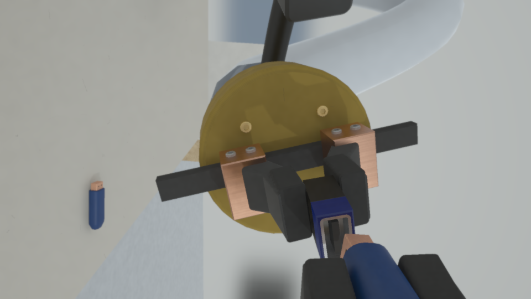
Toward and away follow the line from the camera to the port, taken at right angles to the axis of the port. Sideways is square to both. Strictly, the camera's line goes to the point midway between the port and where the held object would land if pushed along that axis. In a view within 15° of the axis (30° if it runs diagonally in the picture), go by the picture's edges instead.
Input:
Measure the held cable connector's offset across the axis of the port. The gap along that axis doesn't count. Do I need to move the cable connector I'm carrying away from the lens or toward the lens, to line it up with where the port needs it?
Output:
I need to move it toward the lens.
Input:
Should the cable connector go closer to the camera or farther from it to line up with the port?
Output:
Closer
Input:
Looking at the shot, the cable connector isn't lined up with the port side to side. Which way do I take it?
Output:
Left
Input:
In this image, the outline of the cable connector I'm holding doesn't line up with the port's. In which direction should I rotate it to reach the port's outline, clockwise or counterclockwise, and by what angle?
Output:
Counterclockwise, 15°.
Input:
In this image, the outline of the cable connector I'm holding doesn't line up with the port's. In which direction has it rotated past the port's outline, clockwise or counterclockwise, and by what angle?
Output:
Clockwise, 15°.
